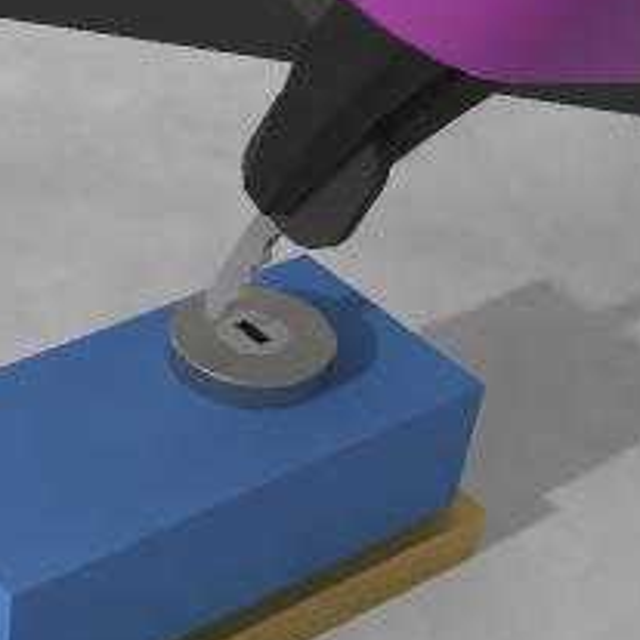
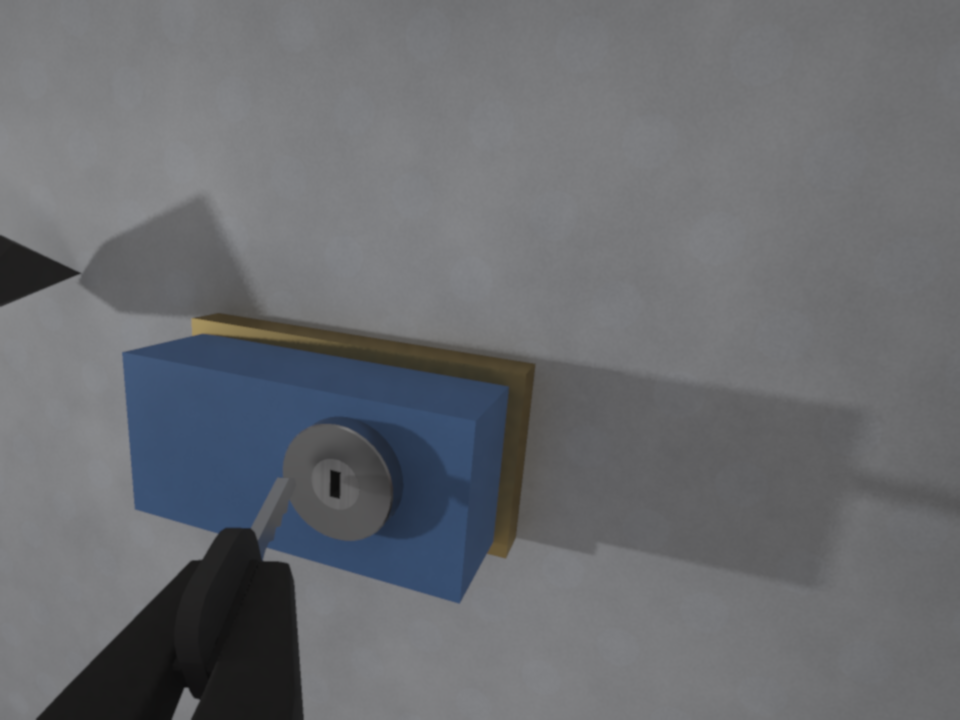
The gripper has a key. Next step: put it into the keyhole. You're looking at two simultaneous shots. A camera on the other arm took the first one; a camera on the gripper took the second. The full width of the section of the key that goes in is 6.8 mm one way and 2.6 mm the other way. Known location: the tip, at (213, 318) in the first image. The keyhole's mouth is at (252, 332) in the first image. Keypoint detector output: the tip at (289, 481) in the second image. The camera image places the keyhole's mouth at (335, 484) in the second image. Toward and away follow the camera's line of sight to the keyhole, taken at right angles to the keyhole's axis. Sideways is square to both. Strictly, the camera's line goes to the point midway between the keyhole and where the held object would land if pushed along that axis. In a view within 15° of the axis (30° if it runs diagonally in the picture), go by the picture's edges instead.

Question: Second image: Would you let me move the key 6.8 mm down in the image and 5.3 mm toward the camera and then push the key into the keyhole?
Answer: No. Swing the key's tail end 21.0° up in the image and 4.3° away from the camera, pivoting on its tip. Then make that move, and push it straight in.
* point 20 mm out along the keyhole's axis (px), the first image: (267, 239)
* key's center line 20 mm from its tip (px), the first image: (270, 232)
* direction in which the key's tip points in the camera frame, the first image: [-0.39, 0.74, 0.54]
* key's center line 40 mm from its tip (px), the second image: (213, 636)
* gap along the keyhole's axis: 5.4 mm
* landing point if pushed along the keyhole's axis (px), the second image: (303, 471)
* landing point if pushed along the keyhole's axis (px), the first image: (210, 343)

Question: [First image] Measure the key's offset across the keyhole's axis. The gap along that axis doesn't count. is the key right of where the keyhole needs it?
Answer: no

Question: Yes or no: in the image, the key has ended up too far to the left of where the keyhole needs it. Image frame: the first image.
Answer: Yes

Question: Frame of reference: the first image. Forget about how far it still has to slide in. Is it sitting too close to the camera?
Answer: Yes
